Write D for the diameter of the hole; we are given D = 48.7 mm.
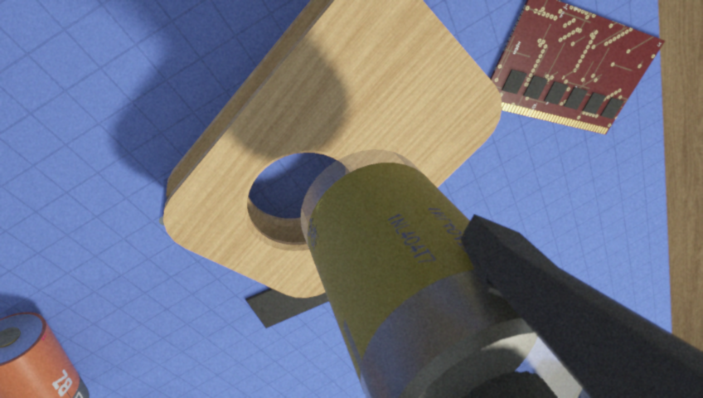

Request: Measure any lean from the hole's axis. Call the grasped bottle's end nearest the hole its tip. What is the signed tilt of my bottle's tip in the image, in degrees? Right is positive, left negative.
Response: -3°
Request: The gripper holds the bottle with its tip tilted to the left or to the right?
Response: The tip is tilted to the left.
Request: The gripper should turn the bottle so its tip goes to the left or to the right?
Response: So the tip goes to the right.
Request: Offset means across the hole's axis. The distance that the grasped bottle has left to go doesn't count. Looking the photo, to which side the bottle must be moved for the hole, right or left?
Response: Left
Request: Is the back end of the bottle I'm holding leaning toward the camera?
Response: Yes.
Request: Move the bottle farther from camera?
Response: Yes
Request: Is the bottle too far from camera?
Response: No
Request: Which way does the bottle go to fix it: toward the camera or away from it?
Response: Away from the camera, 14.7 mm.
